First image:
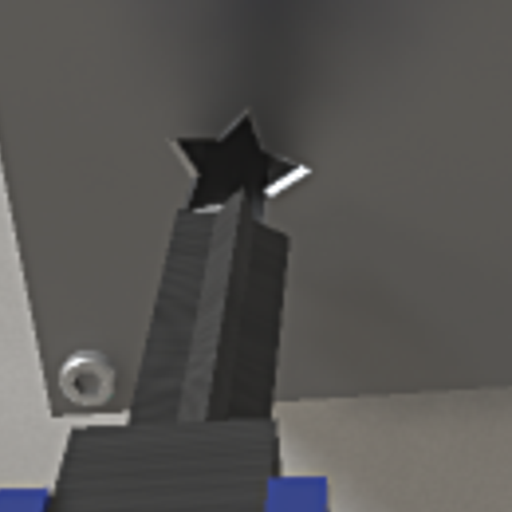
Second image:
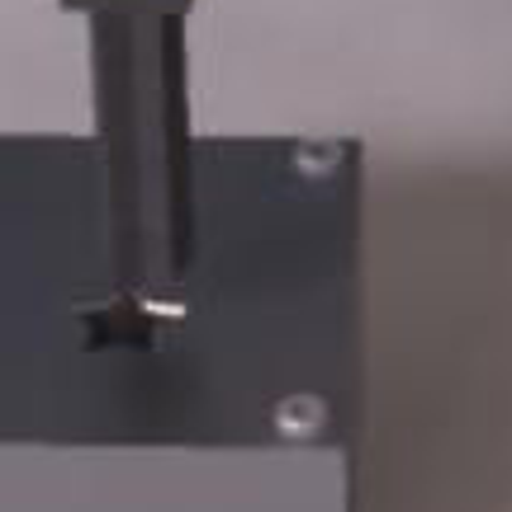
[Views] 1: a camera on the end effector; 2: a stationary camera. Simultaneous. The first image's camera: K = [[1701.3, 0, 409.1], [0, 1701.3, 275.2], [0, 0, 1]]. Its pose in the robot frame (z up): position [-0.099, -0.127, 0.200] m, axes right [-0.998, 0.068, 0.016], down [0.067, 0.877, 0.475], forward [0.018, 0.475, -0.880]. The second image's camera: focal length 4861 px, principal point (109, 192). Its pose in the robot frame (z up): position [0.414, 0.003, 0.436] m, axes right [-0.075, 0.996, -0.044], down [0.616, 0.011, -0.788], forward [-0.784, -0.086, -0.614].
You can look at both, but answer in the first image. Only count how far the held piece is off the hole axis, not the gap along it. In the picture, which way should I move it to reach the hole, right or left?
left
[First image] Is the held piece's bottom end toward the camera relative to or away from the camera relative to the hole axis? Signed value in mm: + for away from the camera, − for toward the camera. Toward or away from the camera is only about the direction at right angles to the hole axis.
+3.3
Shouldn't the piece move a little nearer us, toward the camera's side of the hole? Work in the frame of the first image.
Yes
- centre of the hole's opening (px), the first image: (234, 174)
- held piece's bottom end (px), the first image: (230, 237)
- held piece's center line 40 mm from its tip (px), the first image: (194, 449)
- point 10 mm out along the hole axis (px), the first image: (227, 215)
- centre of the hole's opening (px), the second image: (124, 321)
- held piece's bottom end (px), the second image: (147, 272)
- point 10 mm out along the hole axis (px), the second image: (121, 262)
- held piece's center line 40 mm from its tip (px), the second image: (134, 26)
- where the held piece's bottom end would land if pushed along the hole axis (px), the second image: (149, 322)
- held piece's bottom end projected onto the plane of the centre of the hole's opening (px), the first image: (235, 202)
